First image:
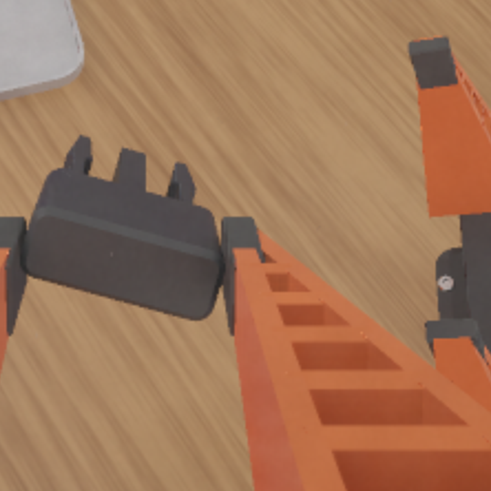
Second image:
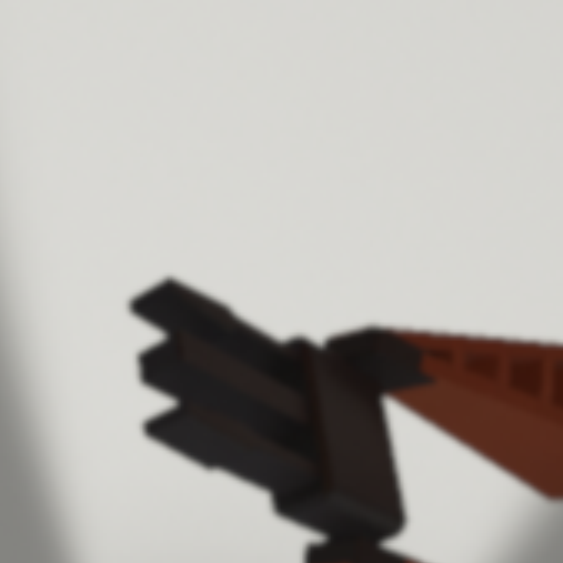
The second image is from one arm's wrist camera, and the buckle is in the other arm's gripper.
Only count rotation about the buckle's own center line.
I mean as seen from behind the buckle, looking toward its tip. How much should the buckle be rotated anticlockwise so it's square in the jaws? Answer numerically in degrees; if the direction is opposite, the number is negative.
16.0
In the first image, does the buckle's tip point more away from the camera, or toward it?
Away
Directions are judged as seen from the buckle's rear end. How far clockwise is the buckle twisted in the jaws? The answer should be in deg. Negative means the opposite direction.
16.0
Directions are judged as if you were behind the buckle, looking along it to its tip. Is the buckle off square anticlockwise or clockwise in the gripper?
Clockwise
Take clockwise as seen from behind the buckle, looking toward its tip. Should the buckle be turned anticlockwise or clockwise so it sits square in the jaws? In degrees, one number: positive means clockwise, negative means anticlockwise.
-16.0
